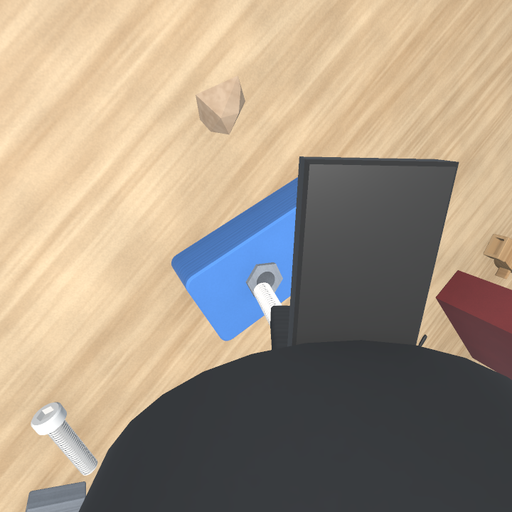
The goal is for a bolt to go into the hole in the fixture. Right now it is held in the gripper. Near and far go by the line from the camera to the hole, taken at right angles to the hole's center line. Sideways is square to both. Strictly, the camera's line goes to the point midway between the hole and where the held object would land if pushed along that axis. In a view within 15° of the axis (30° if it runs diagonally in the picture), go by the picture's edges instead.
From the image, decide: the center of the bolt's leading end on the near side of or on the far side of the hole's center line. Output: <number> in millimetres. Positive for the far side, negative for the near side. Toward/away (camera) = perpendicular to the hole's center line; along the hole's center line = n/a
-0.6
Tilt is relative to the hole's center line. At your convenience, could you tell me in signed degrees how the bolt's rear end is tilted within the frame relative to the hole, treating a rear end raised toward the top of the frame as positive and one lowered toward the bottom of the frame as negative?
-11°
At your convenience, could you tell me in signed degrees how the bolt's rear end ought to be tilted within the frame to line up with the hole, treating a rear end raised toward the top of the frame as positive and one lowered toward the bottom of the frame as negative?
+11°
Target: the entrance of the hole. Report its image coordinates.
(265, 281)
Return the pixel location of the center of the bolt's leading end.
(261, 289)
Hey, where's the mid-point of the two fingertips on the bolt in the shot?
(294, 344)
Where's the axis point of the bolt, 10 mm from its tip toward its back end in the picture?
(269, 303)
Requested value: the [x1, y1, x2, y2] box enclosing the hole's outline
[256, 271, 274, 290]
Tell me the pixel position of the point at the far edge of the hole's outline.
(271, 286)
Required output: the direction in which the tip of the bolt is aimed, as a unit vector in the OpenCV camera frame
[-0.28, -0.45, 0.85]
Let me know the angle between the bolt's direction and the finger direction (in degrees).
18°
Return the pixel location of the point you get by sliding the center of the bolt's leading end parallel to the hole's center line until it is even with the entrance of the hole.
(259, 287)
